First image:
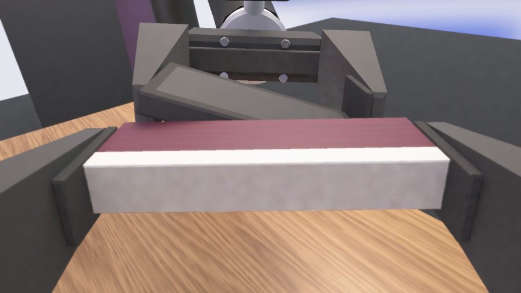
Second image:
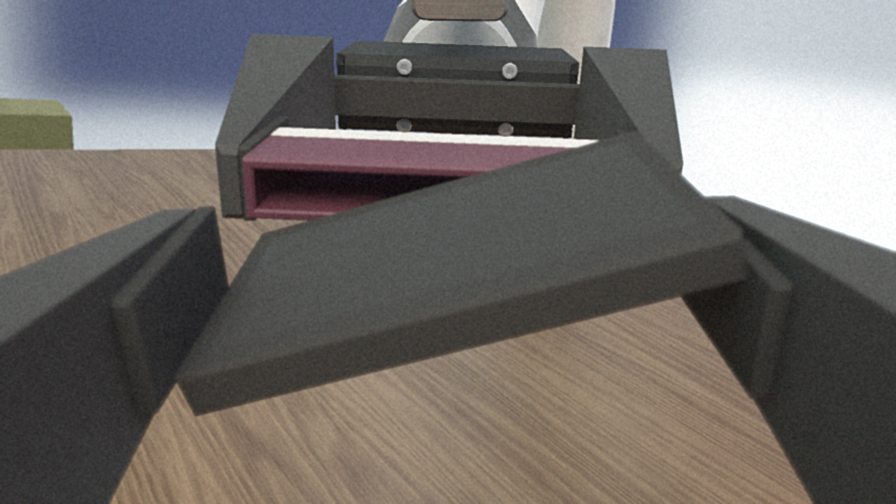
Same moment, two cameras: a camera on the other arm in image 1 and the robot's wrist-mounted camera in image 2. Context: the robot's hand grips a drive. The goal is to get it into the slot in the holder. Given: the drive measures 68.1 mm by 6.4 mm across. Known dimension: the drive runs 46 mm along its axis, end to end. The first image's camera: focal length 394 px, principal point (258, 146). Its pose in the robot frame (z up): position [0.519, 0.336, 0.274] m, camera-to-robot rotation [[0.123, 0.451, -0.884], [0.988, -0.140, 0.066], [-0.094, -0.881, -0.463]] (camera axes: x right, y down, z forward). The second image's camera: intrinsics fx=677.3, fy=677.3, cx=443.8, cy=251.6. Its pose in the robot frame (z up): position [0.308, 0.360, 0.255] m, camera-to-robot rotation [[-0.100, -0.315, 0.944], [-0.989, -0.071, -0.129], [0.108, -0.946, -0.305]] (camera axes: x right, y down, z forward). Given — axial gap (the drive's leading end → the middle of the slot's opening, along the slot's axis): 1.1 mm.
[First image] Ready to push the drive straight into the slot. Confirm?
Not yet. Swing the drive's rear end 2° right, pivoting on its leading end. Roll it 18° clockwise, as seen from its rear end. Then guide it straight in.
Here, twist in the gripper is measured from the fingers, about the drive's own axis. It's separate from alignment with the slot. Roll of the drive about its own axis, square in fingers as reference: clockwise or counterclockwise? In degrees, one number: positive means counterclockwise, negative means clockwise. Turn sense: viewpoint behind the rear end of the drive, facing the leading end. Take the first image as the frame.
15
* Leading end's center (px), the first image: (263, 137)
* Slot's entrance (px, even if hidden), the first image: (264, 139)
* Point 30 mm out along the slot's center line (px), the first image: (264, 106)
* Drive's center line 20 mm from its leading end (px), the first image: (260, 115)
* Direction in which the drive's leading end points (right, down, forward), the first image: [0.03, 0.36, -0.93]
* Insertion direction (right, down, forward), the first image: [-0.01, 0.39, -0.92]
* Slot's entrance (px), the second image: (445, 197)
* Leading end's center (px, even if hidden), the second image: (447, 198)
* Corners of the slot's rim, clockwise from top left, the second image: (252, 169), (642, 185), (636, 226), (255, 209)
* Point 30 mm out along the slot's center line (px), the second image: (439, 264)
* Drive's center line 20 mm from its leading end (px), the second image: (449, 243)
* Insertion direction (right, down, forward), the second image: [0.03, -0.38, 0.92]
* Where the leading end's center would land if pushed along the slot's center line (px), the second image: (448, 196)
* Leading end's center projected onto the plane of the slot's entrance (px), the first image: (263, 138)
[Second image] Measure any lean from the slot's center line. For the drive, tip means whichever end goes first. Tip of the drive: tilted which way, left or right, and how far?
2° to the left
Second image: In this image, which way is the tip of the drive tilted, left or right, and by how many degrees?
Left, 2 degrees
